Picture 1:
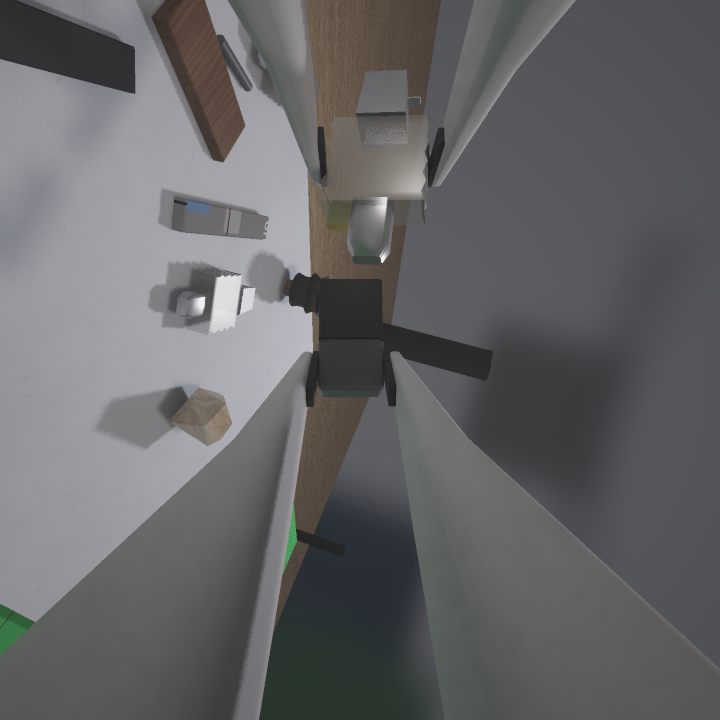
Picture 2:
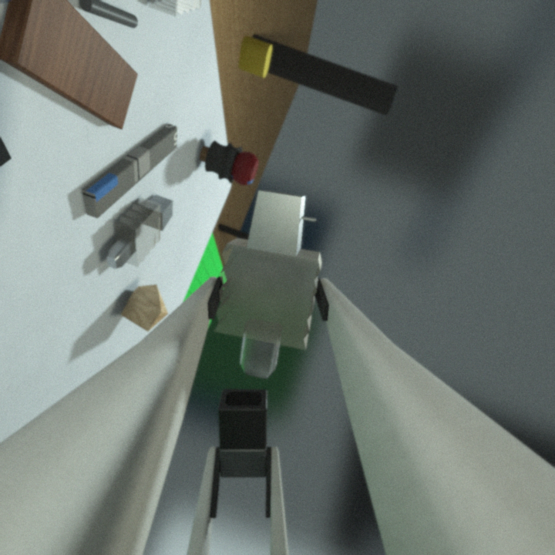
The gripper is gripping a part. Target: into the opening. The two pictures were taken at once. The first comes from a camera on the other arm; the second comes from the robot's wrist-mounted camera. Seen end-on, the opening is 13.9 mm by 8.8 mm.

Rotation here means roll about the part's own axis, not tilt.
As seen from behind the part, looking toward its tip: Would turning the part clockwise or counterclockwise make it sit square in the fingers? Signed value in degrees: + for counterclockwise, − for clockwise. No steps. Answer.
10

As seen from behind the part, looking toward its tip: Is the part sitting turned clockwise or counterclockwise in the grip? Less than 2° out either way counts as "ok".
Clockwise

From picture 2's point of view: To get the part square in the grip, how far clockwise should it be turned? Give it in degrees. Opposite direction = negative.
-10
